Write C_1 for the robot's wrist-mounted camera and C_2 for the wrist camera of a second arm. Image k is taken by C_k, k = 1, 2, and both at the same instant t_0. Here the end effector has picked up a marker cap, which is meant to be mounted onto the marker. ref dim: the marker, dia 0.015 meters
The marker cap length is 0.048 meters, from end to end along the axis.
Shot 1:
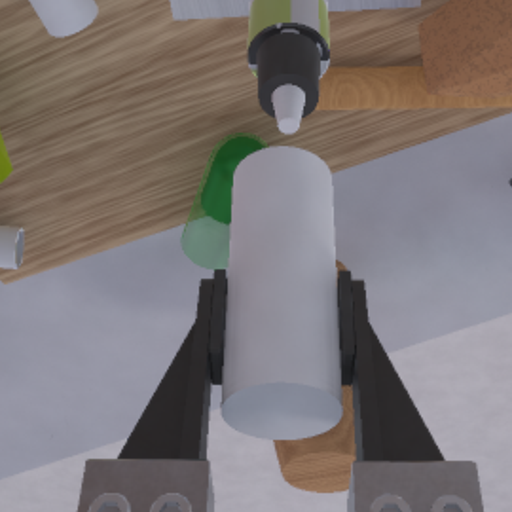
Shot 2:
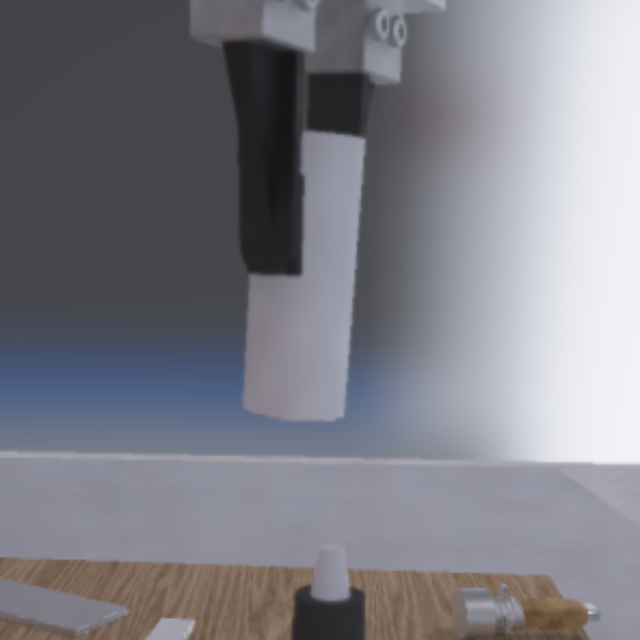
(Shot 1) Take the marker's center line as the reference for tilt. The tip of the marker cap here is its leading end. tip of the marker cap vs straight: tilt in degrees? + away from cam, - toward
-2.0°
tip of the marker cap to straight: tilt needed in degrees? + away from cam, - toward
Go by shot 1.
+2.0°
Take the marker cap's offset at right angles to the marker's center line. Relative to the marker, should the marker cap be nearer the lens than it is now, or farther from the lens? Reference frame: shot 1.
Farther
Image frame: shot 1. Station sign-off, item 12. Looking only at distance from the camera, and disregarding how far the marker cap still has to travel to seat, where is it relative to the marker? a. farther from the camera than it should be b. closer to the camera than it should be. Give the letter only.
b
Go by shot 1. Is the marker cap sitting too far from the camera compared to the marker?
No
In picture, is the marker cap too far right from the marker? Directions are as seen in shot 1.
No
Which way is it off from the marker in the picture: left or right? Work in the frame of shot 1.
Left
